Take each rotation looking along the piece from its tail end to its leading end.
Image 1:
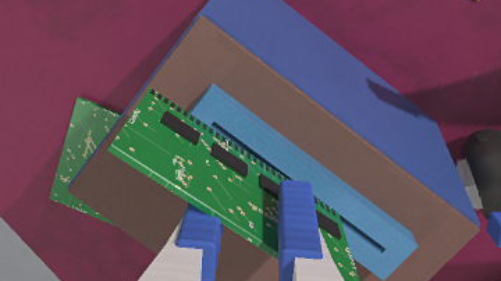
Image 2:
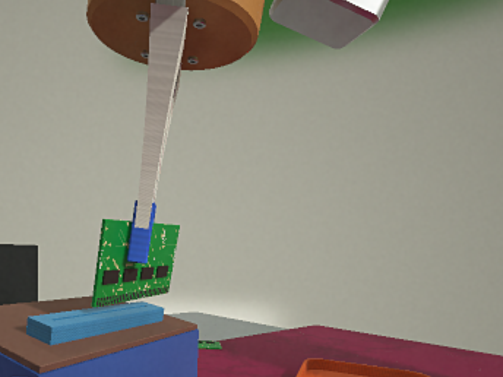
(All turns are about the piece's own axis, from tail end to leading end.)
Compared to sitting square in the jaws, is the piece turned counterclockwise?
no

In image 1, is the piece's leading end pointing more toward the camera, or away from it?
away
